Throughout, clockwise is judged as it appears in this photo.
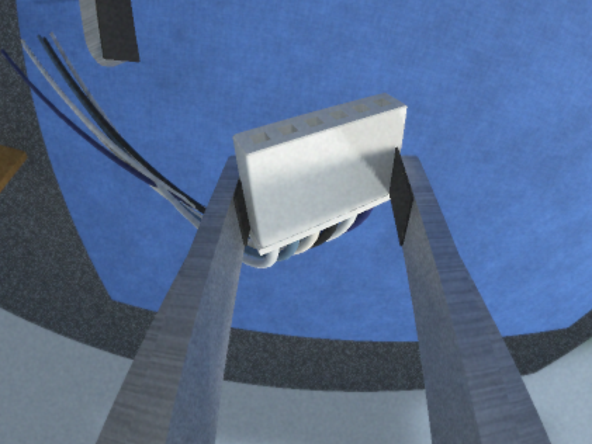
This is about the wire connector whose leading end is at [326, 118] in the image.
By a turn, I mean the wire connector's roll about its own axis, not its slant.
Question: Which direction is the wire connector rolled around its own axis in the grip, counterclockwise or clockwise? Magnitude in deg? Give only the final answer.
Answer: counterclockwise, 31 degrees

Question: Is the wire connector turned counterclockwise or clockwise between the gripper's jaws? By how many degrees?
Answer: counterclockwise, 31 degrees
